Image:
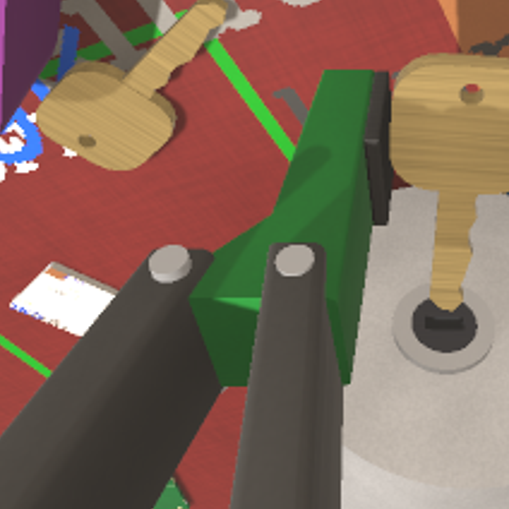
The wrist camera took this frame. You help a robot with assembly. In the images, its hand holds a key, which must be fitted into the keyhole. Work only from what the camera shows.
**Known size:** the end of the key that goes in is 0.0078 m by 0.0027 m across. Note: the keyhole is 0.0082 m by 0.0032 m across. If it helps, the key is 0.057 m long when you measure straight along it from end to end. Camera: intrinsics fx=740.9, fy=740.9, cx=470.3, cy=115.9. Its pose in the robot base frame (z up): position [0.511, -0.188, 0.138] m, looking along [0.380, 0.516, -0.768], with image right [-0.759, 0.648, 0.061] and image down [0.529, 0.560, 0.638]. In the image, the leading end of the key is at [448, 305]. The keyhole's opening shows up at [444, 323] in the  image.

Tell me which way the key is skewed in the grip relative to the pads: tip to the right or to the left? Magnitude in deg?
5° left
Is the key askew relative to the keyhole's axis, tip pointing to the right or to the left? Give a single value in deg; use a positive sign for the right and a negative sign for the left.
4
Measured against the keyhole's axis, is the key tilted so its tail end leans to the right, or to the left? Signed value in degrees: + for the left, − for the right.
4
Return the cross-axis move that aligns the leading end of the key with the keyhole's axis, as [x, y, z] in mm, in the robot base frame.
[0.0, 0.0, 0.0]
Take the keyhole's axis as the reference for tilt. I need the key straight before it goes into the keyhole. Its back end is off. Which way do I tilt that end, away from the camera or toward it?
Toward the camera.
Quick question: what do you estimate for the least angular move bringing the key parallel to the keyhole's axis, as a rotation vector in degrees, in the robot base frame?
[-4, 4, -2]
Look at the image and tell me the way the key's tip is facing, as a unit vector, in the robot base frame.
[0.72, 0.69, 0.10]
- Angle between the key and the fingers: 95°
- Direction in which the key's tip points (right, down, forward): [-0.09, 0.83, 0.55]
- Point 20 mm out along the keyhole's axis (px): [456, 261]
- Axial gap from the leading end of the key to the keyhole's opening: 6 mm
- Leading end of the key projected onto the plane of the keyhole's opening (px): [444, 323]
